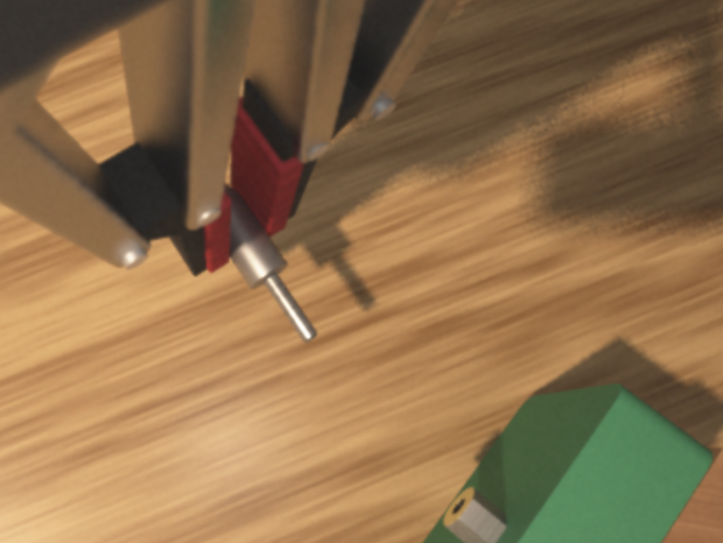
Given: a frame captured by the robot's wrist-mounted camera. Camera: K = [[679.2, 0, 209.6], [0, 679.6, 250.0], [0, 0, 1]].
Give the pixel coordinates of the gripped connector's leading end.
[311, 339]

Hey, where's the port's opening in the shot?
[458, 506]

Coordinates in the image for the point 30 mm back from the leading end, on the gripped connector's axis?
[242, 236]

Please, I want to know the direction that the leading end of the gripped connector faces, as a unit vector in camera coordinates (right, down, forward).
[0.53, 0.81, -0.24]

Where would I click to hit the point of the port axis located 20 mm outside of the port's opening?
[386, 446]

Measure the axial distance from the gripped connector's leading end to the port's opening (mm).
48.5 mm

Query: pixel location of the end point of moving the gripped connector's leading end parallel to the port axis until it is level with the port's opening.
[485, 480]

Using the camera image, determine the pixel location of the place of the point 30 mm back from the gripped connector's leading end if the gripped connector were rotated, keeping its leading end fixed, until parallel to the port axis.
[214, 260]

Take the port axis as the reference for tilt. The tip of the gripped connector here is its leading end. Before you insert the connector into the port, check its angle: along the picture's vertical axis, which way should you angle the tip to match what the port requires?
Up

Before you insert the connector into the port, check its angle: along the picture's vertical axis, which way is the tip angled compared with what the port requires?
Down

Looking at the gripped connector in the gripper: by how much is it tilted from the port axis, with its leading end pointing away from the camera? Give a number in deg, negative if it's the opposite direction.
-2

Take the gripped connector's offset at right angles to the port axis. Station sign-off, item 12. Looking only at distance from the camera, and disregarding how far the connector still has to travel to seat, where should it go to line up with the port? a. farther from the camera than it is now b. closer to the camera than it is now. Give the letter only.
a
